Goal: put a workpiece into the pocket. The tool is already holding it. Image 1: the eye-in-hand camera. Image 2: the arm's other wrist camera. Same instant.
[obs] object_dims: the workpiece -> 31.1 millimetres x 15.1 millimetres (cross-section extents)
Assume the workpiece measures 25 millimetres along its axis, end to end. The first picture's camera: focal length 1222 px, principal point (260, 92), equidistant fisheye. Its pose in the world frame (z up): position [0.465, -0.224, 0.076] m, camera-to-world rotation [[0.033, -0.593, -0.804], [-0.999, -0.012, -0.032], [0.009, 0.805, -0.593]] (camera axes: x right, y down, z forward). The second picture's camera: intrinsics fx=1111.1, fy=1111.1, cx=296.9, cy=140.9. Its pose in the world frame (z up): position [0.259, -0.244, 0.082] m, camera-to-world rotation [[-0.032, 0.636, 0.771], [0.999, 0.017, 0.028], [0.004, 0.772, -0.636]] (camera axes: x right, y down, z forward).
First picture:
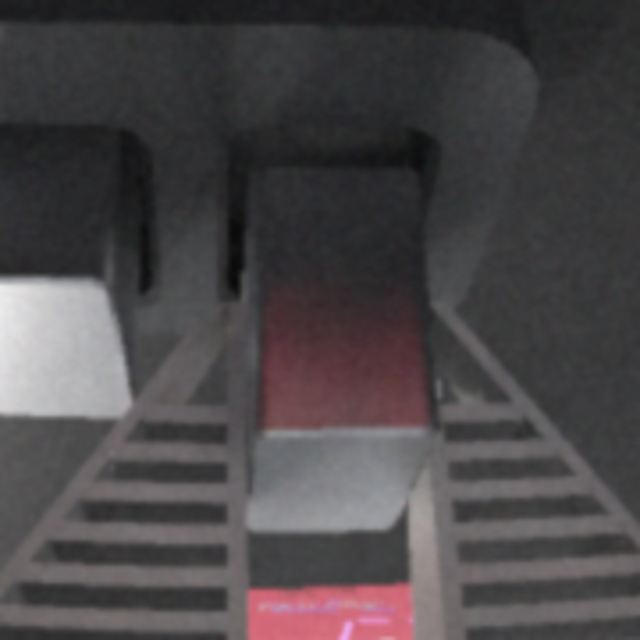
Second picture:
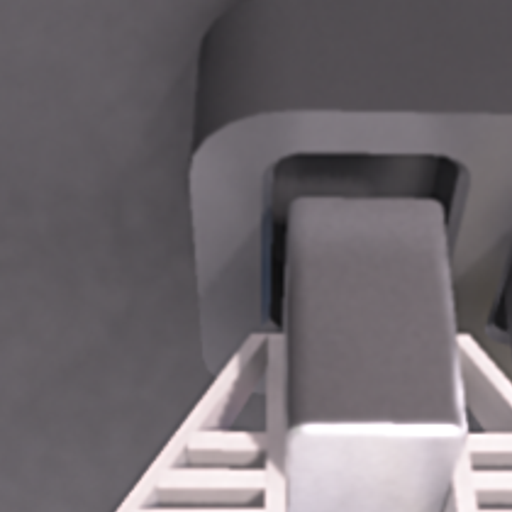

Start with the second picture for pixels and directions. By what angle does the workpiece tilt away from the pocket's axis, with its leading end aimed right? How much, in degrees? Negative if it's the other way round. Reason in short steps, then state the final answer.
Leading end at (355, 285)
20 mm back along its center line: (363, 461)
If it were straight, that would be at (363, 463)
The difference has a component of 0.1 px left
At about 10.5 px/mm, that's 0.1 / 10.5 = 0.0 mm
Its rear end leans asin(0.0 / 20) = 0° that way
=> 0
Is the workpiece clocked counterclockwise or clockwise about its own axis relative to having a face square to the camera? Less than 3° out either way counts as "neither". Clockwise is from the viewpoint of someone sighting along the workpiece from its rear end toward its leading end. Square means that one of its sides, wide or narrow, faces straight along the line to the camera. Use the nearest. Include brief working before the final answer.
Across its leading end, its midline runs from (289, 284) to (421, 286)
Square to the camera, that would run from (289, 287) to (422, 282)
So it's rolled about 5° clockwise
=> clockwise
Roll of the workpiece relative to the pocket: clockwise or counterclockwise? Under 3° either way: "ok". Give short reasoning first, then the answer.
Across its leading end, its midline runs from (289, 284) to (421, 286)
Matched to the pocket, that would run from (289, 284) to (421, 286)
So it's rolled about 0°
=> ok
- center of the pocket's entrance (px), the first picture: (319, 231)
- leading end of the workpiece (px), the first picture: (322, 246)
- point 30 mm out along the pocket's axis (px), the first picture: (330, 523)
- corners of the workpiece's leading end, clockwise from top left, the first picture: (253, 166), (416, 166), (377, 310), (246, 310)
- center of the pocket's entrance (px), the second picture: (356, 259)
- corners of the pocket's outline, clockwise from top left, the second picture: (273, 158), (465, 161), (423, 340), (269, 338)
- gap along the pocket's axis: 2.4 mm
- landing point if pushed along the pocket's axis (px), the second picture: (354, 265)
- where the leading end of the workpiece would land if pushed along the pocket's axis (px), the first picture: (321, 225)
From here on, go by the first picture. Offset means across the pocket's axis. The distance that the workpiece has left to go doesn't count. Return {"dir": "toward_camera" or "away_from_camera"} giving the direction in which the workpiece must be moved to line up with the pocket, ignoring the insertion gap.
{"dir": "away_from_camera"}
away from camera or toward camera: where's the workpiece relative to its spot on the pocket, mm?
toward camera, 1.2 mm
